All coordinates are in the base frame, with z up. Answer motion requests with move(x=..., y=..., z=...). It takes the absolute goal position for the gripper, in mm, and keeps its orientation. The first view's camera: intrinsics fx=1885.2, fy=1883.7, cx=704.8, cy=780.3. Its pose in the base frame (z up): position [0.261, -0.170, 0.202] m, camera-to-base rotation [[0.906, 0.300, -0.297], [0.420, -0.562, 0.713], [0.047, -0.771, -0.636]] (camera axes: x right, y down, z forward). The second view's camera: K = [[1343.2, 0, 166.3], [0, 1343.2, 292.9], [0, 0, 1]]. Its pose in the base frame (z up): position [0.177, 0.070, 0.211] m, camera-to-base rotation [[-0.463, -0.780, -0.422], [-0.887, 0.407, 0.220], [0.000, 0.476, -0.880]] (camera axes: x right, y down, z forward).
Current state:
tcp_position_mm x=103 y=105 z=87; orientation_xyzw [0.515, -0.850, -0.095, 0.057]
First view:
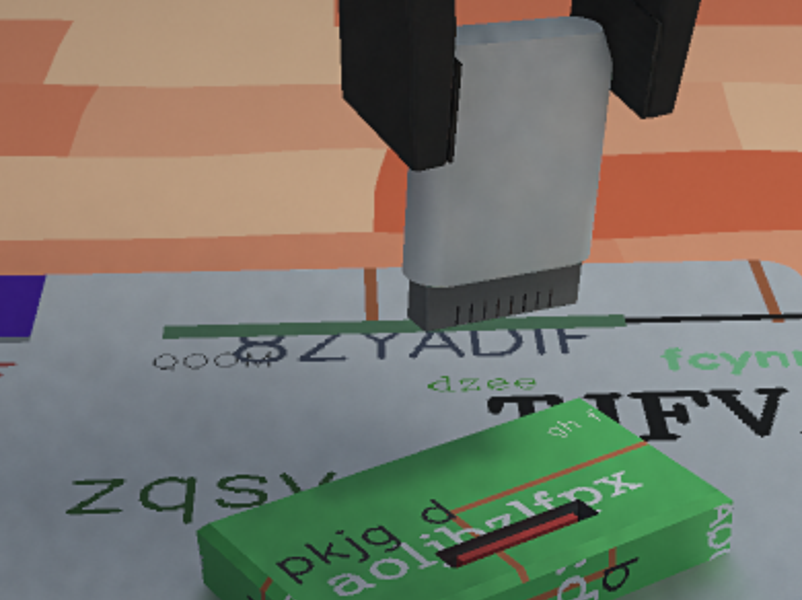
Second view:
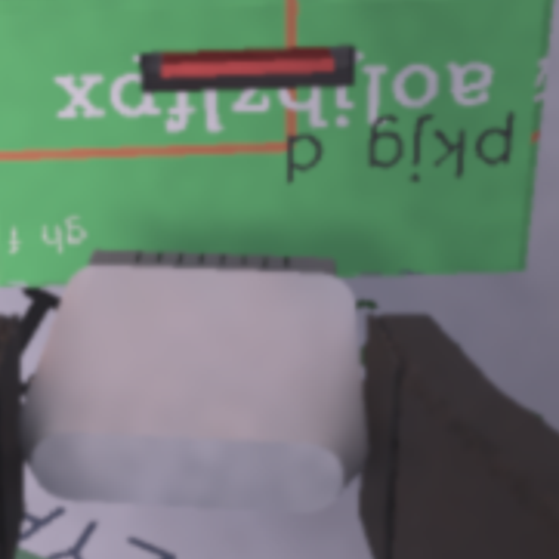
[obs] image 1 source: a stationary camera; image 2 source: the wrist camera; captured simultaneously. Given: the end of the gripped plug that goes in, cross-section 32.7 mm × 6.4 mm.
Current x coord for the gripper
103
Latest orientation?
[0.515, -0.850, -0.095, 0.057]
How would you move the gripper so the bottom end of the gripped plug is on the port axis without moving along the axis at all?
move(x=115, y=92, z=87)
